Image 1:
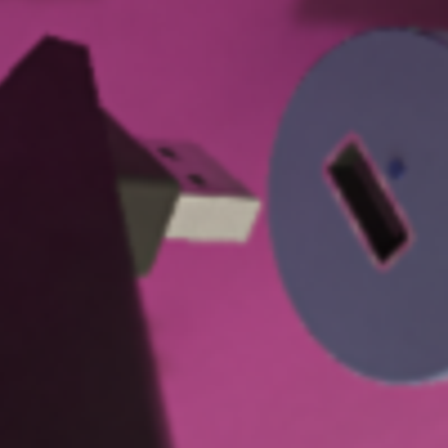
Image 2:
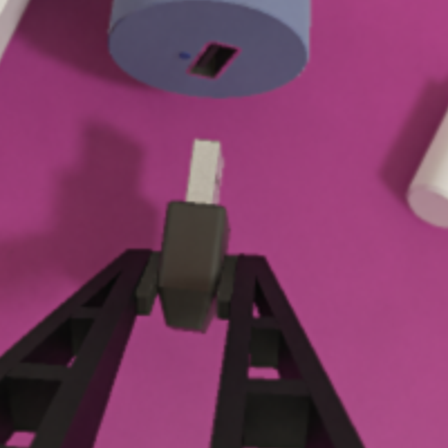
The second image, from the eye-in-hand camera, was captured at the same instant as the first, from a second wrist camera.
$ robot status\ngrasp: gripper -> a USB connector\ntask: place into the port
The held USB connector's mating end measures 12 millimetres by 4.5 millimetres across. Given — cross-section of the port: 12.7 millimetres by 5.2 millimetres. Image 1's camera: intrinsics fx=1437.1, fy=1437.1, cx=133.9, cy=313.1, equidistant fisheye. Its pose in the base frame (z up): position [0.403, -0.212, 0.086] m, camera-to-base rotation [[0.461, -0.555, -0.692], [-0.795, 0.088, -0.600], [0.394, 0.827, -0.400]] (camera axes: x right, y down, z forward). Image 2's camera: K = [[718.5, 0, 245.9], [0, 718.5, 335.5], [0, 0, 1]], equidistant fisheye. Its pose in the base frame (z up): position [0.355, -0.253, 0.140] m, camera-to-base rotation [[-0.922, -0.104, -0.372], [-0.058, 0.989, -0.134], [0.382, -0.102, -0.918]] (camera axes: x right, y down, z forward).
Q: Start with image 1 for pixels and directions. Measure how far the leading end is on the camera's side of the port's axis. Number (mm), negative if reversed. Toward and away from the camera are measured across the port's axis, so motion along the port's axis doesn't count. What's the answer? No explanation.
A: -3.7
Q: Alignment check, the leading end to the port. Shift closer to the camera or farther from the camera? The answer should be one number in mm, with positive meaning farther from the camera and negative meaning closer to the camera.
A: -3.7
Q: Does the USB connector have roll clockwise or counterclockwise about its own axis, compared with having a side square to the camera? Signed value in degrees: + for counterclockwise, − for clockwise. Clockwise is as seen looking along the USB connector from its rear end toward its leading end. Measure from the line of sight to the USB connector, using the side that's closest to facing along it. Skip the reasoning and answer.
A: -27
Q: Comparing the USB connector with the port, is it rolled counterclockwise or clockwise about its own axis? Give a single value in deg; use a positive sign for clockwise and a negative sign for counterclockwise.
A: -23
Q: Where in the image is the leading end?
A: (221, 190)
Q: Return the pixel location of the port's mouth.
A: (367, 201)
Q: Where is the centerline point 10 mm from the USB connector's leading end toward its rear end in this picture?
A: (137, 184)
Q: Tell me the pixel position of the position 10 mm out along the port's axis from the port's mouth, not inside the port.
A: (297, 205)
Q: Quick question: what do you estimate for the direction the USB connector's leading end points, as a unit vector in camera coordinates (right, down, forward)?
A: [0.82, 0.00, 0.58]
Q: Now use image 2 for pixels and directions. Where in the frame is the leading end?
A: (209, 150)
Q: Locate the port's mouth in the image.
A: (212, 61)
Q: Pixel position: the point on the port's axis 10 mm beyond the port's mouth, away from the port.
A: (208, 109)
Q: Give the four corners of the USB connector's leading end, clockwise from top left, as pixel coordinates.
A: (194, 138), (219, 141), (223, 161), (199, 159)
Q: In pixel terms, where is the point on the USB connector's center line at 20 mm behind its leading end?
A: (195, 258)
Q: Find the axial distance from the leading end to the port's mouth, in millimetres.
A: 16.5
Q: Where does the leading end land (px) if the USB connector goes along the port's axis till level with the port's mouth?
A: (215, 71)
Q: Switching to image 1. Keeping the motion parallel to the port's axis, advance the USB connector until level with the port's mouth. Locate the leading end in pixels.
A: (340, 185)
